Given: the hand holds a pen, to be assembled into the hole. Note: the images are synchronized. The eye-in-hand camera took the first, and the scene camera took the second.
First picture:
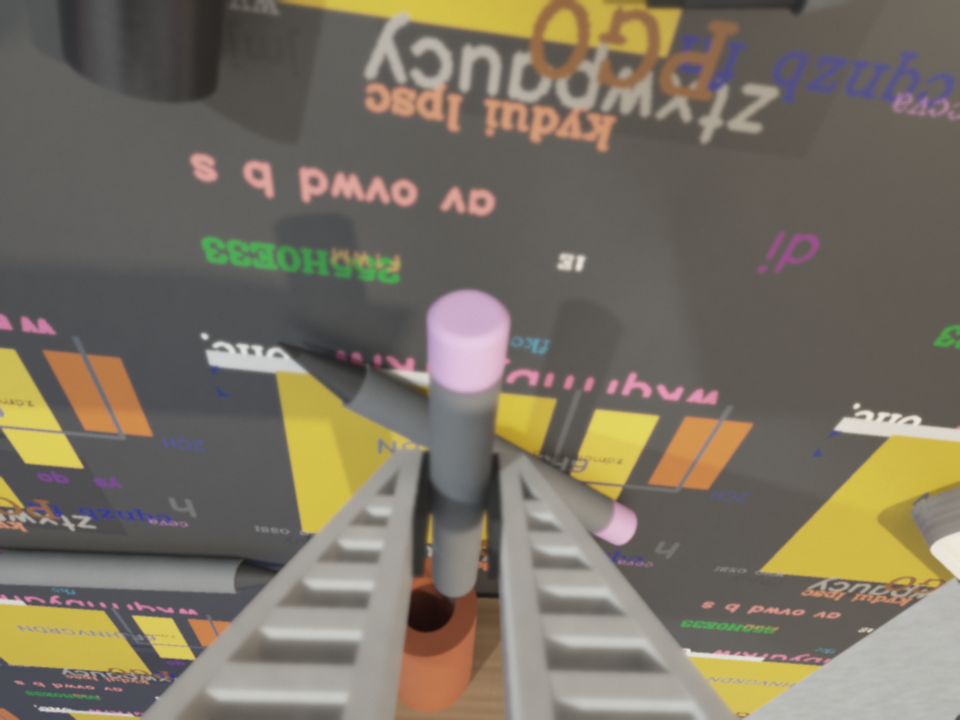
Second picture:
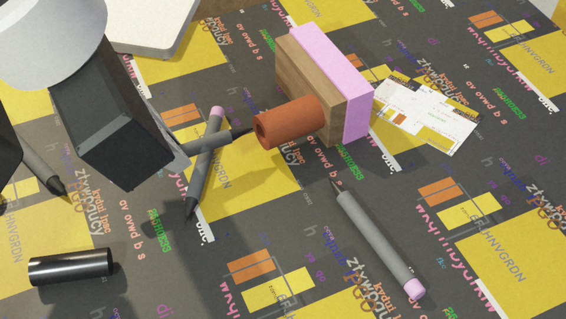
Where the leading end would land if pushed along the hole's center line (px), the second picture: (256, 126)
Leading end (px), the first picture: (452, 601)
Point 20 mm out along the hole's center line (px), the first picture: (426, 570)
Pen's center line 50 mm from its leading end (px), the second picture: (189, 149)
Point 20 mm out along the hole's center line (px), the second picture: (236, 143)
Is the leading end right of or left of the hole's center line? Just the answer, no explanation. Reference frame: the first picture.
Right
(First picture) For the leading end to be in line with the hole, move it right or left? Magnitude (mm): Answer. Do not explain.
Left, 7 mm
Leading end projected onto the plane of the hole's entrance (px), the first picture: (452, 606)
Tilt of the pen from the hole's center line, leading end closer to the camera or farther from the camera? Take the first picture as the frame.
Farther
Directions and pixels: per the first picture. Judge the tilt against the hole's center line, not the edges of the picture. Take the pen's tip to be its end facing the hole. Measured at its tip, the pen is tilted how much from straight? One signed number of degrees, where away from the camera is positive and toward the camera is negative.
+4°
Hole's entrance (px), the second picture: (260, 133)
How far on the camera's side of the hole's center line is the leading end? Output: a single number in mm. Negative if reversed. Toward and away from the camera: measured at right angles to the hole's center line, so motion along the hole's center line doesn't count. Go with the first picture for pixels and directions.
1
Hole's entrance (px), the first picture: (427, 604)
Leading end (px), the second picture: (252, 128)
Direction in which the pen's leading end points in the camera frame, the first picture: [-0.05, 0.66, 0.75]
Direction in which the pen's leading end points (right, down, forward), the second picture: [0.88, -0.32, 0.36]
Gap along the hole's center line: 3 mm
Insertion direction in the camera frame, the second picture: [0.88, -0.37, 0.31]
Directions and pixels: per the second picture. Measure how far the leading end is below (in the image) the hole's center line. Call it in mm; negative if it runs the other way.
-6
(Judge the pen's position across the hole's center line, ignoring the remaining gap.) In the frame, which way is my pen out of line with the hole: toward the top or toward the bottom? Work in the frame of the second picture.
top
